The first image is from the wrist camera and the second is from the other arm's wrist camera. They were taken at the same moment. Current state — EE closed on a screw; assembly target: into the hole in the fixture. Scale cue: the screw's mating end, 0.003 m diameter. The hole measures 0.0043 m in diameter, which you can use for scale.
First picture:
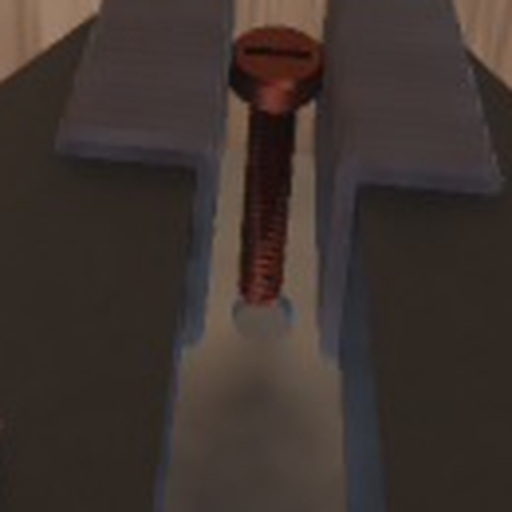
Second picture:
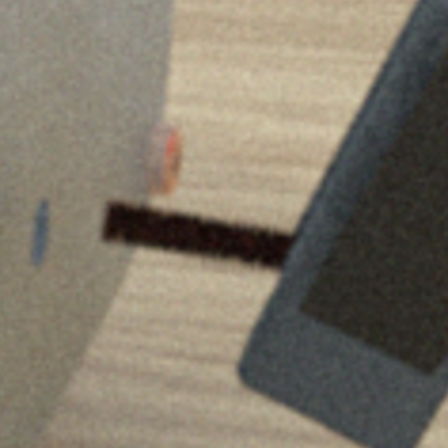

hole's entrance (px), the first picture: [263, 315]
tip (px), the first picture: [259, 290]
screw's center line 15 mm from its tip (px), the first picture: [273, 114]
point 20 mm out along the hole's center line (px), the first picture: [288, 103]
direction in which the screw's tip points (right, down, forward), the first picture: [-0.05, 0.85, 0.52]
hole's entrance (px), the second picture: [40, 232]
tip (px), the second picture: [105, 220]
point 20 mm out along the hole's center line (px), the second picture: [369, 270]
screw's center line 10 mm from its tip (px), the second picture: [269, 248]
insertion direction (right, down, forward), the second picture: [-0.96, -0.11, 0.27]
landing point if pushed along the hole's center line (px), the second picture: [42, 212]
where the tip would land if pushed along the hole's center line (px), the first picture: [255, 328]
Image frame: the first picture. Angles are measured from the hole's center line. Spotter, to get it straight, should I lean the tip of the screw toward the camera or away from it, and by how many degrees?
Away from the camera, 4.4°
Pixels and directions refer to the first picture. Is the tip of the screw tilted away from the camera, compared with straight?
No
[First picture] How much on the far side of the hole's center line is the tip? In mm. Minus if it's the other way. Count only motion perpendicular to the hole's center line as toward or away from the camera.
-1.1
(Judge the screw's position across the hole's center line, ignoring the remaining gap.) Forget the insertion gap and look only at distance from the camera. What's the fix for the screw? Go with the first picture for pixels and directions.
Move it away from the camera.
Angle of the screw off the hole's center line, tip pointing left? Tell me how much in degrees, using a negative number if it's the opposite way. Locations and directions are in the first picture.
-1.4
